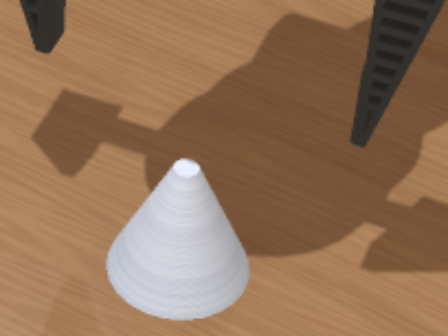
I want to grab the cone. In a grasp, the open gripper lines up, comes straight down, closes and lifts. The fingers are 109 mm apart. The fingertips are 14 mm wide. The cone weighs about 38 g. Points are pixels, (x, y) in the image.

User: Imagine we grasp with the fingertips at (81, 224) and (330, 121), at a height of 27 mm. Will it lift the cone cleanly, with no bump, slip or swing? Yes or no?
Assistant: No
